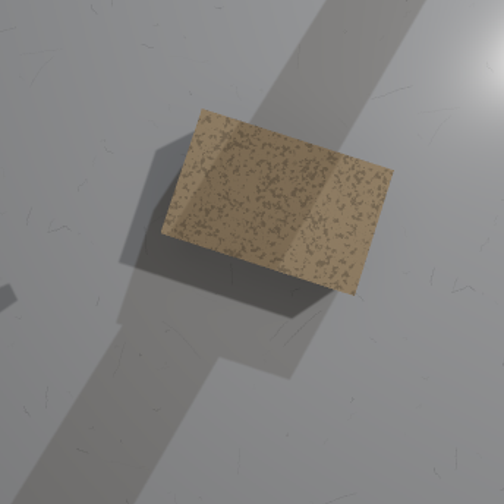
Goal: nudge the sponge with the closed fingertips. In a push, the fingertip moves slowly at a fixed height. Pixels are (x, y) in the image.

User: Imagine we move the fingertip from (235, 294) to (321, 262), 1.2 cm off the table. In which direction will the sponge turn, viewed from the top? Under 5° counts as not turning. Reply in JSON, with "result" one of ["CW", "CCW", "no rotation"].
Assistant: {"result": "CCW"}
